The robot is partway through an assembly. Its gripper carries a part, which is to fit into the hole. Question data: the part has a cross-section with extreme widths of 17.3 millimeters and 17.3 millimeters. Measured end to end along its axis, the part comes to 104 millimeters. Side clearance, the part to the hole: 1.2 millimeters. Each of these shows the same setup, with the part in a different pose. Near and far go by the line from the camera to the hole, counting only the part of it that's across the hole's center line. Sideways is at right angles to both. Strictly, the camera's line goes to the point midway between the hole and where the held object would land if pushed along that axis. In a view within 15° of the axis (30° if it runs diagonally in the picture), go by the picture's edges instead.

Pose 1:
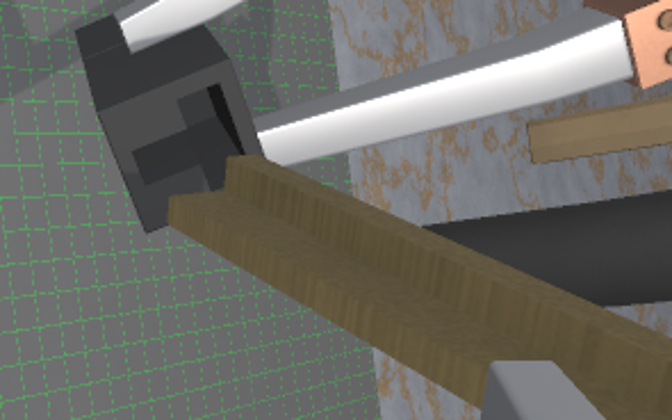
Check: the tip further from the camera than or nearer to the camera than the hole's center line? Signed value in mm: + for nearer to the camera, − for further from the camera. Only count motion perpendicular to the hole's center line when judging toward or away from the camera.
-5

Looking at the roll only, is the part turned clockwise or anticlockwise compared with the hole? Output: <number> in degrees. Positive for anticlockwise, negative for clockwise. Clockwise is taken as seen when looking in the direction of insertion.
-25

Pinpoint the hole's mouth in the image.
[187, 149]

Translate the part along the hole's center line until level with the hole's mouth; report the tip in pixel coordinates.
[195, 174]

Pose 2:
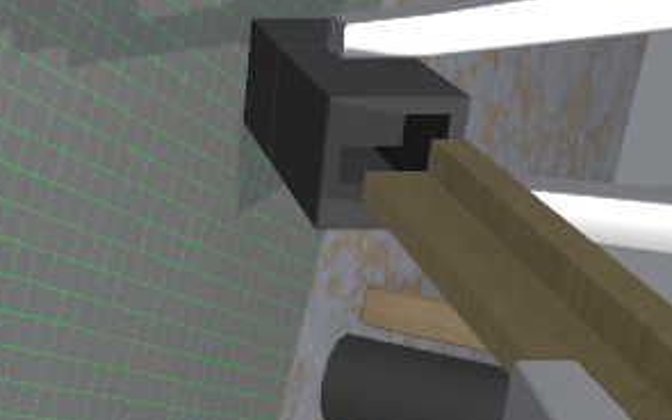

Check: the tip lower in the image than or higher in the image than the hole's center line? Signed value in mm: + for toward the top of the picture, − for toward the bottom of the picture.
0

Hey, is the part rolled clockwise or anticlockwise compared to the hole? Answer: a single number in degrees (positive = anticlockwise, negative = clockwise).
0

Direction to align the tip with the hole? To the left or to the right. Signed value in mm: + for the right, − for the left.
0

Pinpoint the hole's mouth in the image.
[391, 164]

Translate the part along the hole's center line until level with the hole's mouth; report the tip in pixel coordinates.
[391, 164]

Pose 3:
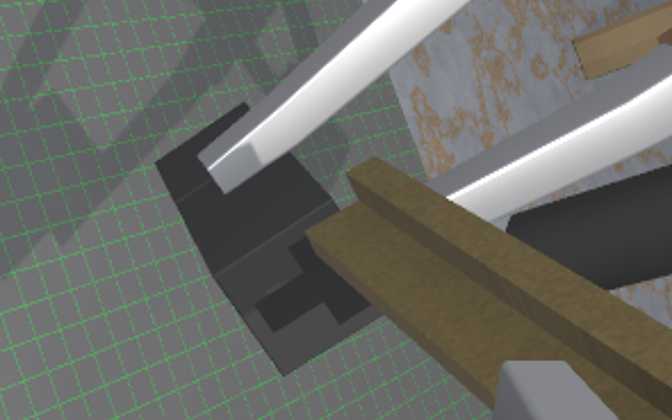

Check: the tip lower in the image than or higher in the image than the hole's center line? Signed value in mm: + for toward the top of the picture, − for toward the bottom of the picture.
16

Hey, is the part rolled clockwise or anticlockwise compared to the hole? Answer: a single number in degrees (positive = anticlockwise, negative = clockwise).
-6

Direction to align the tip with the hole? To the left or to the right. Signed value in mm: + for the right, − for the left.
-6

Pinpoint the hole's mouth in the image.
[307, 290]

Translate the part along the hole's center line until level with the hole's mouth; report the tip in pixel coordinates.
[345, 212]

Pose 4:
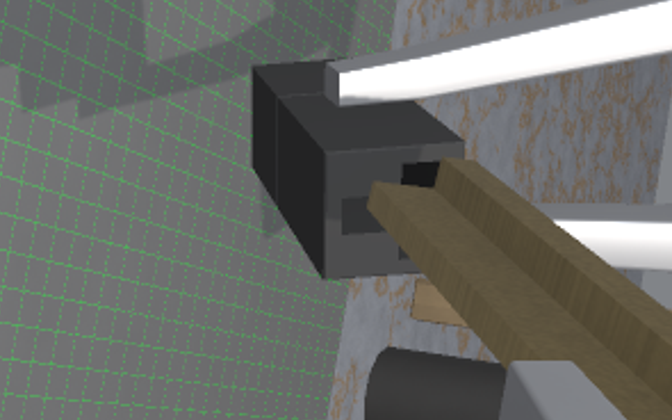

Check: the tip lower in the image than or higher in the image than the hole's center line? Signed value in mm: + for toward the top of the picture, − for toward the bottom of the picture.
7

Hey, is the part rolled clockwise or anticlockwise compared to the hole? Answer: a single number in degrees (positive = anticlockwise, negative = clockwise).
-12

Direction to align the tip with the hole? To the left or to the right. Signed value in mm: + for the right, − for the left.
0

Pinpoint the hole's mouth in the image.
[393, 213]

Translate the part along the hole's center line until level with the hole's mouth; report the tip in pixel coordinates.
[397, 180]
